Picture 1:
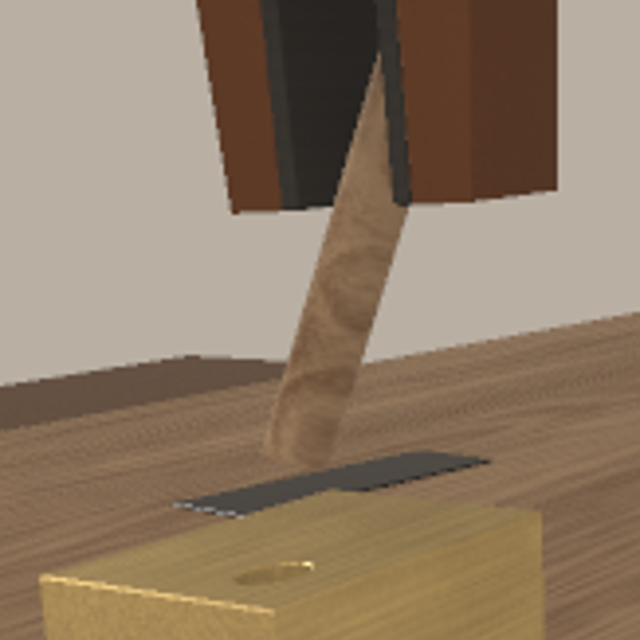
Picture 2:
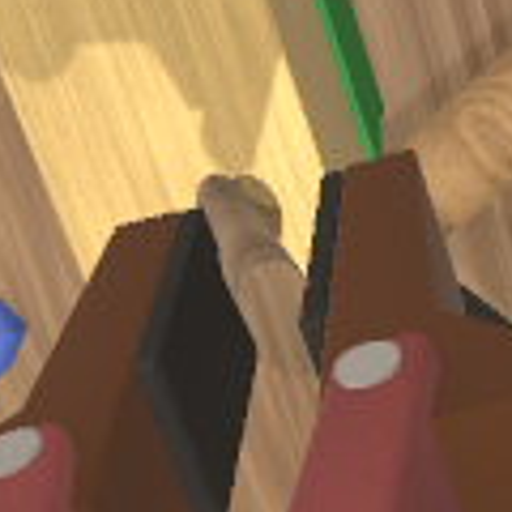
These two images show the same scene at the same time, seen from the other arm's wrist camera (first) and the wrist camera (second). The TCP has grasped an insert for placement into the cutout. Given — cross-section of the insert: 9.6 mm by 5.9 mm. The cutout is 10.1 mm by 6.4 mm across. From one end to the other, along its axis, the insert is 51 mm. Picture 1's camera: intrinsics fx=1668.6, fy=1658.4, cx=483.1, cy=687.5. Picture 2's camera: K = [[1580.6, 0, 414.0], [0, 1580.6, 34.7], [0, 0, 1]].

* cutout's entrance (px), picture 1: (272, 573)
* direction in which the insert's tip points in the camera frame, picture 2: [-0.21, -0.05, 0.98]
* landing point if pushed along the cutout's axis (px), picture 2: (234, 173)
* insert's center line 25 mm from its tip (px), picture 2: (250, 257)
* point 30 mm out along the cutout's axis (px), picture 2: (226, 345)
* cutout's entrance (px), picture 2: (253, 214)
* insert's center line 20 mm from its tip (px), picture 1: (351, 275)
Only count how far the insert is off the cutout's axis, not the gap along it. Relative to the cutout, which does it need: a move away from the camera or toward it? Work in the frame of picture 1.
toward
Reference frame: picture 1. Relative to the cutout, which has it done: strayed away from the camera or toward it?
away
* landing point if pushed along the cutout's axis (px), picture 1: (302, 561)
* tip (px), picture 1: (296, 458)
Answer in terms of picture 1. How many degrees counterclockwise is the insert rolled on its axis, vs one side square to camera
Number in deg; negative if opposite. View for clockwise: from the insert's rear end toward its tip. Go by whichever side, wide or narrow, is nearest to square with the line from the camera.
-35.3
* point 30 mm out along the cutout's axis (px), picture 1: (252, 282)
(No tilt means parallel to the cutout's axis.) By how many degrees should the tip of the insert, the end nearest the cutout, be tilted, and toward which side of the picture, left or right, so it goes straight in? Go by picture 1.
20.0° to the right
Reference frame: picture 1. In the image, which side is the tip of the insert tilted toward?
Left
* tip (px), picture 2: (224, 215)
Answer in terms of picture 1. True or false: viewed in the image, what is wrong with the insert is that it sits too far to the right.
True
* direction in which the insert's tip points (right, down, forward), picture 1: [-0.31, 0.91, 0.27]
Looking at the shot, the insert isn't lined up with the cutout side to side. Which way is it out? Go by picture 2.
Left
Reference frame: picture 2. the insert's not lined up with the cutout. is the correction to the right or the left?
to the right
